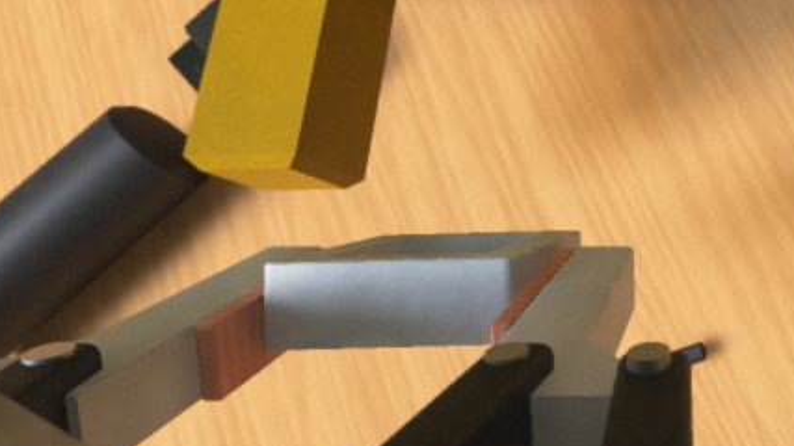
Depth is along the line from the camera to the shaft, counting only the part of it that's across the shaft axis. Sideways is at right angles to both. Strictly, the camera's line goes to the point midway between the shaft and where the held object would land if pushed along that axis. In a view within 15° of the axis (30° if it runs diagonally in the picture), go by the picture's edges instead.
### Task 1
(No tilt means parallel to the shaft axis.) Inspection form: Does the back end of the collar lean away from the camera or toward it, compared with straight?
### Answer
The back end leans 14° away from the camera.
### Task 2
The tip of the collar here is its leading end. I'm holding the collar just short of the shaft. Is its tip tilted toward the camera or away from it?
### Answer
Toward the camera.
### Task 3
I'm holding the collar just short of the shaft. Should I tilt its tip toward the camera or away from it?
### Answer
Away from the camera.
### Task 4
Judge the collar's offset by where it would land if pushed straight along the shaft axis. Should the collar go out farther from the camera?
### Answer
Yes
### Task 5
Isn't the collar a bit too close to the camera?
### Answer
Yes
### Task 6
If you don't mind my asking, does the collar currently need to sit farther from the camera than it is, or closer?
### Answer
farther
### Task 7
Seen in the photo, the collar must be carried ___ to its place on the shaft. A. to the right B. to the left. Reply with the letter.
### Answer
B
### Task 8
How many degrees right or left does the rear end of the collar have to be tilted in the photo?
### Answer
9° left.
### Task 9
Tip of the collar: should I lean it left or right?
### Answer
Right.
